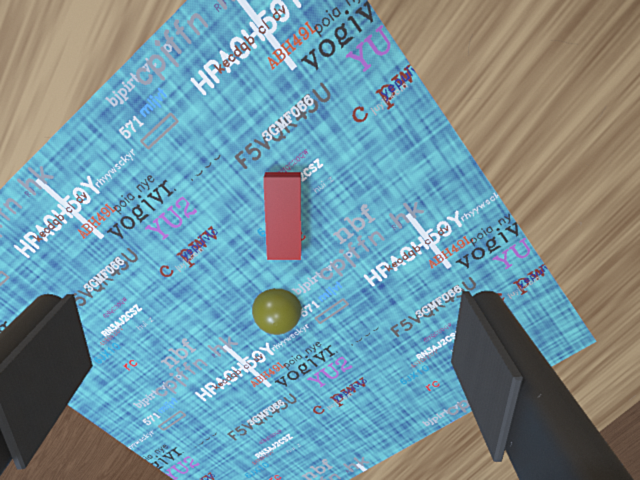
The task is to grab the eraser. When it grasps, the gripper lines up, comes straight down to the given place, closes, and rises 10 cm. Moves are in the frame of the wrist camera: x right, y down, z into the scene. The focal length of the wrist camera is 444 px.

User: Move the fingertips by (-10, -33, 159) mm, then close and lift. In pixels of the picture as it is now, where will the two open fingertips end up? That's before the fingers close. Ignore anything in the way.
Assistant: (207, 222) and (359, 221)

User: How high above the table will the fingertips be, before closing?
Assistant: 3 mm

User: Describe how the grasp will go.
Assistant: It's held firmly, and lifts cleanly.
